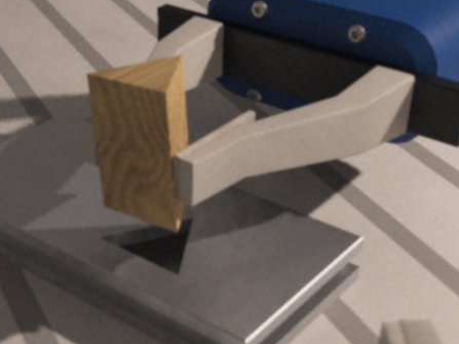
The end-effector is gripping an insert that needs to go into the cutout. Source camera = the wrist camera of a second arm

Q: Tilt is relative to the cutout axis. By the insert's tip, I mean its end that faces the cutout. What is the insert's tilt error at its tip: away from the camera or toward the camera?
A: The tip is off by 3° toward the camera.
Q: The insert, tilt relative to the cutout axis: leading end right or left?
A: right
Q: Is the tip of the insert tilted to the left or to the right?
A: The tip is tilted to the right.
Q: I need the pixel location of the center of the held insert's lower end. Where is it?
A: [157, 207]
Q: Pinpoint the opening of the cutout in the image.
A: [157, 242]
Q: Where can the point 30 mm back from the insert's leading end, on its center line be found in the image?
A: [147, 101]
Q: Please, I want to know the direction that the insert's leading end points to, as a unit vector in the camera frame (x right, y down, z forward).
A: [0.07, 0.85, 0.52]
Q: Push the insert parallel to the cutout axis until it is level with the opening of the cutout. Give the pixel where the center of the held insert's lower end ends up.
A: [157, 244]
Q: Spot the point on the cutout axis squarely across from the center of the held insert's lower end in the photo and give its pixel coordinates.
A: [156, 205]
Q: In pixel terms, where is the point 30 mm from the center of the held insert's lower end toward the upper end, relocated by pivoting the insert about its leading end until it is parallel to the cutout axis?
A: [155, 103]
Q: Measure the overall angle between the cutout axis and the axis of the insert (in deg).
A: 5°
